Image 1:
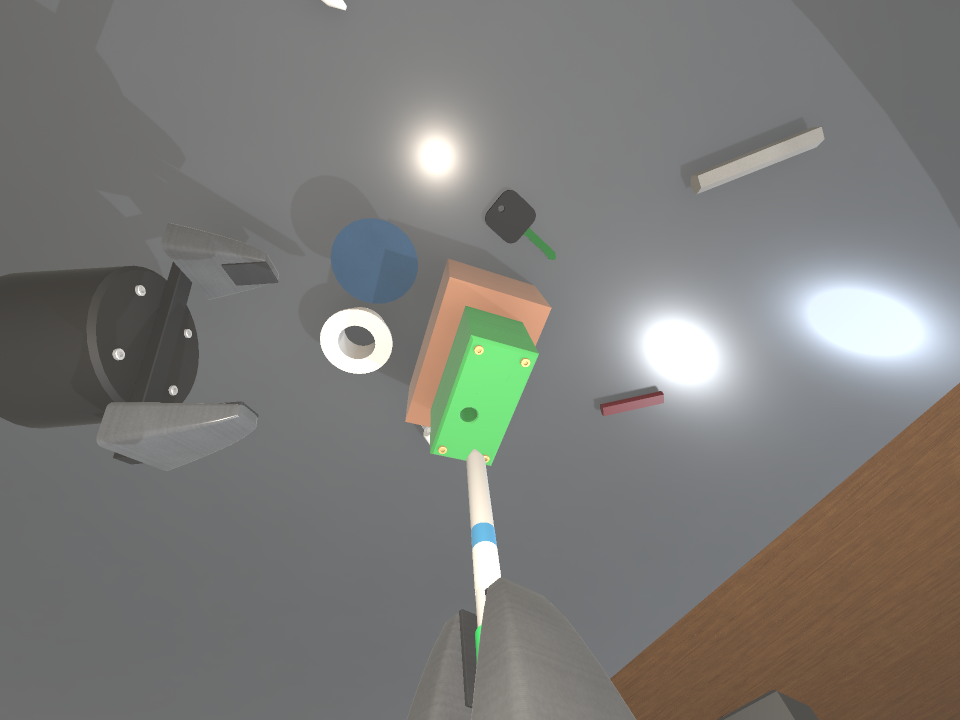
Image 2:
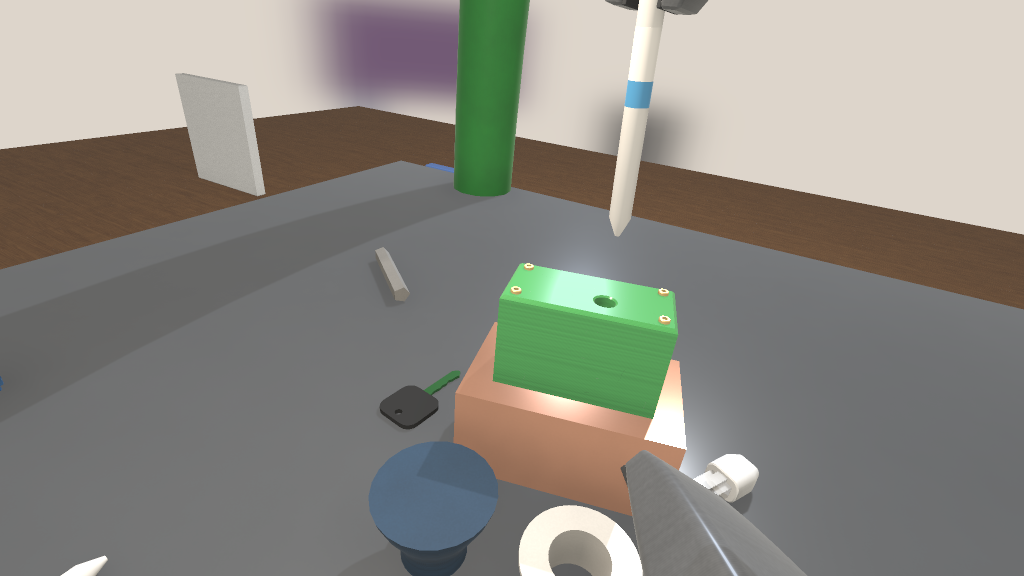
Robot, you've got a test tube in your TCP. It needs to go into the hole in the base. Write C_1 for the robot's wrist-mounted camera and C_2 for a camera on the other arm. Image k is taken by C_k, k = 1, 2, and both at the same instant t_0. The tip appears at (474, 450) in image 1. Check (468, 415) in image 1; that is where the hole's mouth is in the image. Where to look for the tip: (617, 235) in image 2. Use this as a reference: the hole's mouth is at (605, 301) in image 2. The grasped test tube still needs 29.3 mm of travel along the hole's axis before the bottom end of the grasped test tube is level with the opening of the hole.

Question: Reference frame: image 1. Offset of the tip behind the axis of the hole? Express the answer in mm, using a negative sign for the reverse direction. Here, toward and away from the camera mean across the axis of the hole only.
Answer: 0

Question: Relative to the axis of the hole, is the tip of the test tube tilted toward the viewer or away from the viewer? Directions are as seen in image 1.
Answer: Away

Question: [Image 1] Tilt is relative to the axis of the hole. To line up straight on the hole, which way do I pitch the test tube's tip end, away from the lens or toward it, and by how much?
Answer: Toward the lens, 3°
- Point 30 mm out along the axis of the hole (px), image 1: (473, 452)
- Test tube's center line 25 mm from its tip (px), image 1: (478, 488)
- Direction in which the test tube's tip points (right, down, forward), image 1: [-0.07, -0.39, 0.92]
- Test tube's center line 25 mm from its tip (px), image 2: (626, 171)
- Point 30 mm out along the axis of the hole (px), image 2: (618, 234)
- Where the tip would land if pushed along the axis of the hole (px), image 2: (603, 300)
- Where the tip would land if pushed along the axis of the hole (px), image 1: (469, 414)
